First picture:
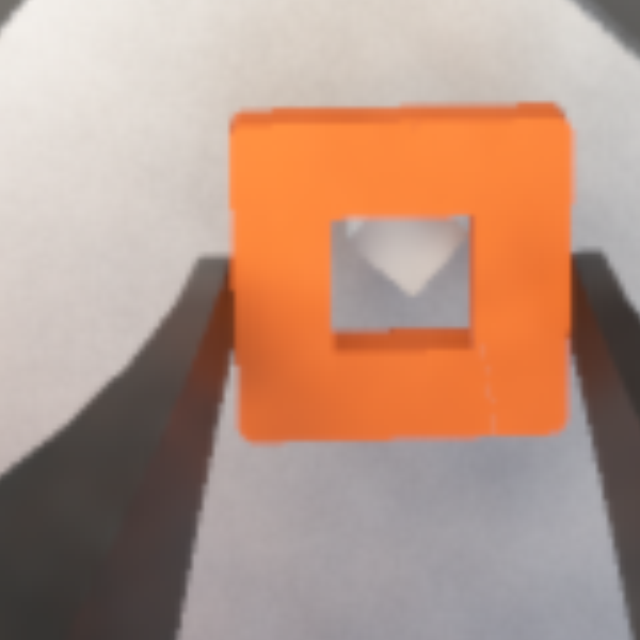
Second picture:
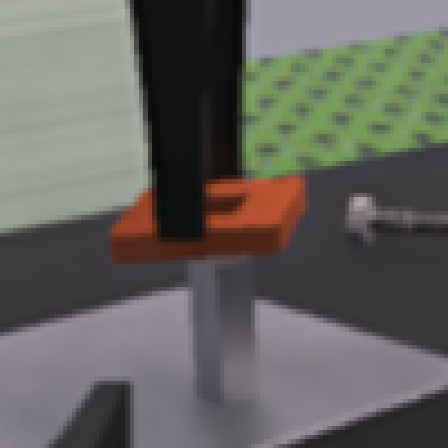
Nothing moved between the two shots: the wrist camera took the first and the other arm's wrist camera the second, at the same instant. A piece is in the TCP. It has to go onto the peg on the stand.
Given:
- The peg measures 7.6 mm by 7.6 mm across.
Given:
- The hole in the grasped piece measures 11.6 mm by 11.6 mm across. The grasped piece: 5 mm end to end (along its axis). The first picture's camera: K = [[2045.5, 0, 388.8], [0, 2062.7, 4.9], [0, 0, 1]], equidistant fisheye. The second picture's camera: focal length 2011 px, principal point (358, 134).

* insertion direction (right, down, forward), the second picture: [0.04, 0.98, 0.21]
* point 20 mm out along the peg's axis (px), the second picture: (213, 139)
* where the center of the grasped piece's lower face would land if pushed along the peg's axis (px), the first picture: (398, 250)
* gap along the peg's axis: 4.0 mm
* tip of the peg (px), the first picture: (408, 237)
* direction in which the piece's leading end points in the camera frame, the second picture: [0.10, 0.96, 0.24]
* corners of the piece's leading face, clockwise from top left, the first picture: (229, 108), (565, 101), (559, 409), (239, 418)
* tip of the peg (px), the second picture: (219, 258)
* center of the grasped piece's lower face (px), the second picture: (212, 233)
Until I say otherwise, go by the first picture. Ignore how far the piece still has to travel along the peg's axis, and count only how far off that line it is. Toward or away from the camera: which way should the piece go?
Toward the camera
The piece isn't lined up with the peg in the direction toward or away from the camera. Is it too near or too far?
Too far
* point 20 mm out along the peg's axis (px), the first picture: (413, 312)
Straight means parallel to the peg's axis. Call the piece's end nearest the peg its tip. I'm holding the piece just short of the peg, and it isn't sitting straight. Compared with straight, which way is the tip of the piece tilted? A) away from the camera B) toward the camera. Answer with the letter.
B
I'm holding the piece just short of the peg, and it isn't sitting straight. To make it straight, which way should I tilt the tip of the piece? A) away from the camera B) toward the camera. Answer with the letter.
A
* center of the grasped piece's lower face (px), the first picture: (399, 264)
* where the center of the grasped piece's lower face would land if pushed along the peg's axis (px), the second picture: (213, 257)
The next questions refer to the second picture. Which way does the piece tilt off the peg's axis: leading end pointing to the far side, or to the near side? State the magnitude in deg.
far side, 2°
